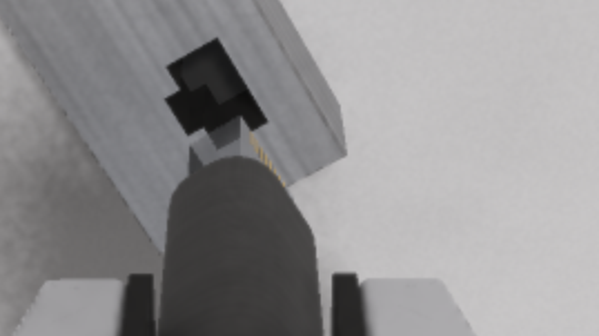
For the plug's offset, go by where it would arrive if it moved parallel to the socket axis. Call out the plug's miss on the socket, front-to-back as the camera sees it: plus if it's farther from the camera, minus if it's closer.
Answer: +5 mm
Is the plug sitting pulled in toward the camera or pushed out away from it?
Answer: Pushed out away from the camera, 5 mm.
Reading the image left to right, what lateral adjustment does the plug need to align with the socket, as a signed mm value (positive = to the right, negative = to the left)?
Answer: -3 mm
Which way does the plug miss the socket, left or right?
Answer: right
